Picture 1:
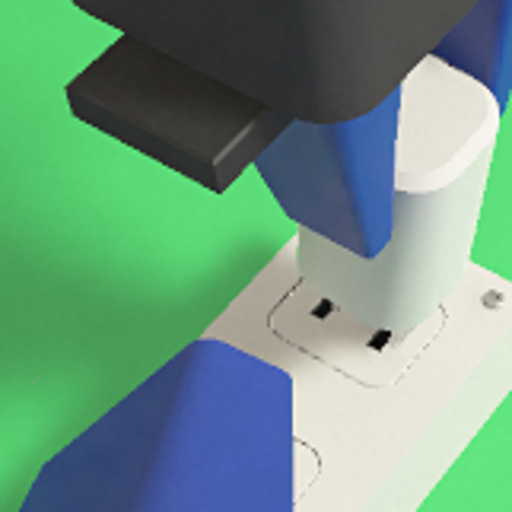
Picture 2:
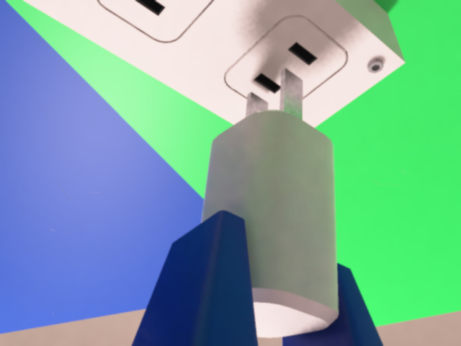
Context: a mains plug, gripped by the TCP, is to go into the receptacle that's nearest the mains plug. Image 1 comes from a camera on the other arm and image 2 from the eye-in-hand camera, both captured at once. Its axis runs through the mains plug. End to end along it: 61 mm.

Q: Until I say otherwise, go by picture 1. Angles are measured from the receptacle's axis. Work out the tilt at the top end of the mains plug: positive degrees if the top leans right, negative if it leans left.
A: +7°
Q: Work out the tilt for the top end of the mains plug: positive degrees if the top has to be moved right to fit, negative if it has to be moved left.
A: -7°
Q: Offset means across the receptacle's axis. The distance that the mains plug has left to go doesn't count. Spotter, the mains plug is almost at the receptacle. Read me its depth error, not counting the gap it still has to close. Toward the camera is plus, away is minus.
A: +2.7 mm
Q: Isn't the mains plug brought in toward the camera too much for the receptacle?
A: Yes
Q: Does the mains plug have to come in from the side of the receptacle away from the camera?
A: No
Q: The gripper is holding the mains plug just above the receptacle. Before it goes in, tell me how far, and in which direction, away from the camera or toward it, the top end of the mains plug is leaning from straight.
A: 5 degrees, toward the camera
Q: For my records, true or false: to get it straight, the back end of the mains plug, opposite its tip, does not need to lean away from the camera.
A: False
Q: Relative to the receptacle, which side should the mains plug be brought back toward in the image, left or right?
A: Left
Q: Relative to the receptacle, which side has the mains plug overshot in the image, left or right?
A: Right
